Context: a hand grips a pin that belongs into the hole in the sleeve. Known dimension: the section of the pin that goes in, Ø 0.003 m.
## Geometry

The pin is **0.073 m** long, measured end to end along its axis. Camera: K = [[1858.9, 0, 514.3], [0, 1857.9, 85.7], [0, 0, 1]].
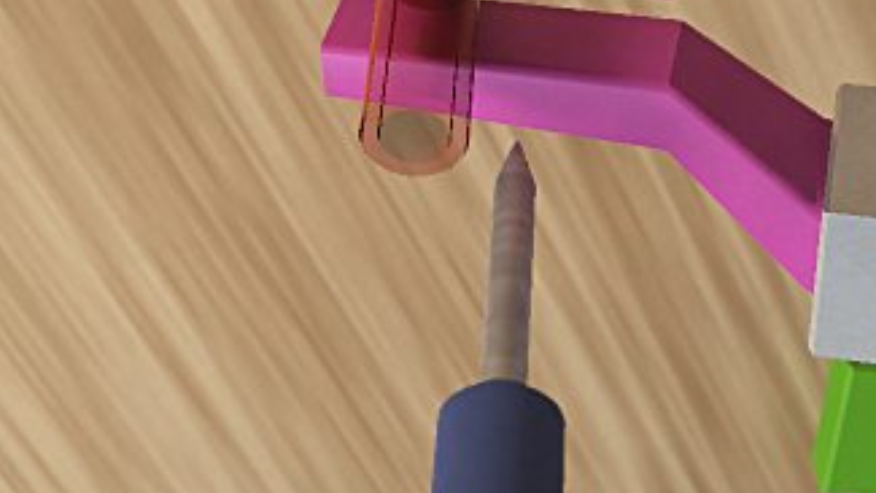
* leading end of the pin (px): (517, 143)
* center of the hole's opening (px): (414, 136)
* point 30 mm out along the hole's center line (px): (379, 467)
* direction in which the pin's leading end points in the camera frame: [0.04, -0.66, 0.75]
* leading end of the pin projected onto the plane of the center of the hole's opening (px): (517, 136)

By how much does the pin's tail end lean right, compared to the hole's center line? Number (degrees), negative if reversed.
0

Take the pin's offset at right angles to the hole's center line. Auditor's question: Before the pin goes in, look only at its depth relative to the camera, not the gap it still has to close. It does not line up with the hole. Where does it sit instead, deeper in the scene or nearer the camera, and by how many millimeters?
Nearer the camera, 1 mm

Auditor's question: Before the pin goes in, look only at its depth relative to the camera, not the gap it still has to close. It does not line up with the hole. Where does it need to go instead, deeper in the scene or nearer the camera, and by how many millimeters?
Deeper in the scene, 1 mm
